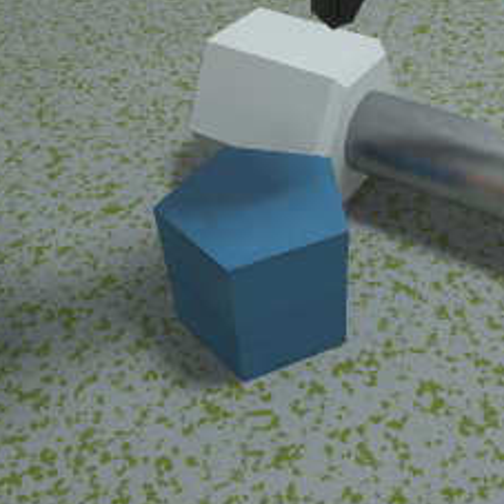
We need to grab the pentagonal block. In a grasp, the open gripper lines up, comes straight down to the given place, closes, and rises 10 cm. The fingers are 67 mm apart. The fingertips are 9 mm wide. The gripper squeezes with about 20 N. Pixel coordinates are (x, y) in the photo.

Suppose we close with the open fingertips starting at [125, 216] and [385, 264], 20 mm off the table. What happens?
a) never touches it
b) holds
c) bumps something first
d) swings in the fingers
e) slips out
b
